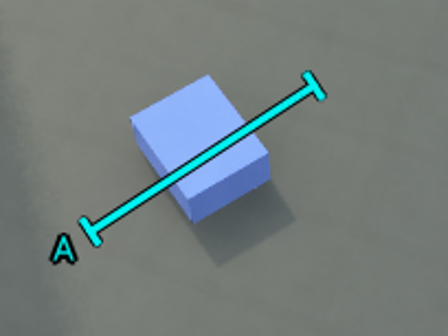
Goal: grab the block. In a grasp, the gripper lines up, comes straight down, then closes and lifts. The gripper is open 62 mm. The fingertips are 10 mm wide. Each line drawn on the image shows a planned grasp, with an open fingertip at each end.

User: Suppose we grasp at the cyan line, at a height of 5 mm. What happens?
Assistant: It's held firmly, and lifts cleanly.
